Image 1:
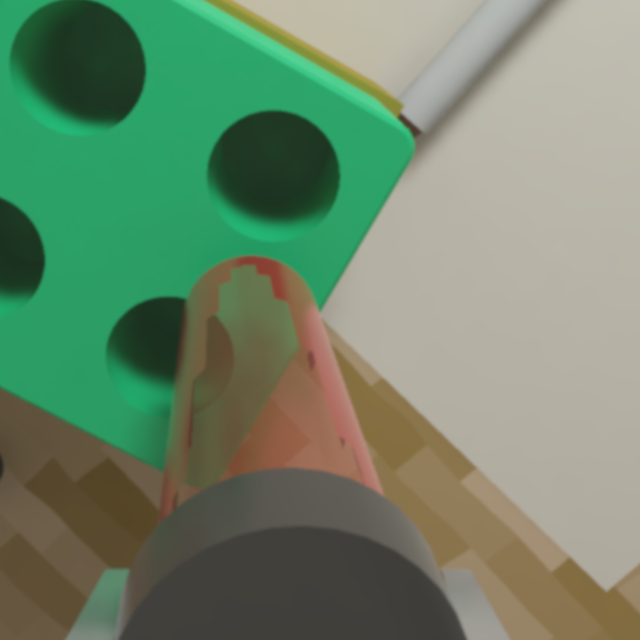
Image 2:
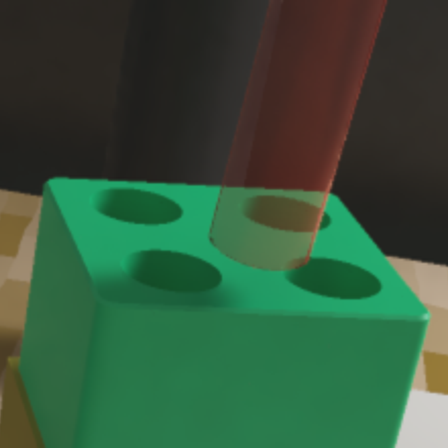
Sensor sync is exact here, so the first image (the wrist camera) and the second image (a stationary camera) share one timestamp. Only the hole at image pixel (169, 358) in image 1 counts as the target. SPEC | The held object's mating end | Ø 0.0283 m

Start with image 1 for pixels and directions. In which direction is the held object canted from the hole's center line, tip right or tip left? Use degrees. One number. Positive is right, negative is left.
-4
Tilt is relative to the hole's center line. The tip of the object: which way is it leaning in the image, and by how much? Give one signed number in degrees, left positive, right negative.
4°
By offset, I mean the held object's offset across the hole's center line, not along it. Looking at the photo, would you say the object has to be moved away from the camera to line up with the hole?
Yes
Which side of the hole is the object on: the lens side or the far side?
the lens side
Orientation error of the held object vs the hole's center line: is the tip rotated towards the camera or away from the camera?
away
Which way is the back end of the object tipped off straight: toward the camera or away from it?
The back end is tipped toward the camera.
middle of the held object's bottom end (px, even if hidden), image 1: [250, 320]
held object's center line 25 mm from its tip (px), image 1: [254, 362]
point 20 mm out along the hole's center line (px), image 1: [157, 393]
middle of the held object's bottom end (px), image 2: [258, 248]
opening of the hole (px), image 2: [171, 270]
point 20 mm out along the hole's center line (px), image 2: [183, 204]
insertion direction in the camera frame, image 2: [-0.10, 0.85, 0.51]
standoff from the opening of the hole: 12.0 mm
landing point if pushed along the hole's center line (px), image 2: [249, 288]
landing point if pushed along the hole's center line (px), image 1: [252, 303]
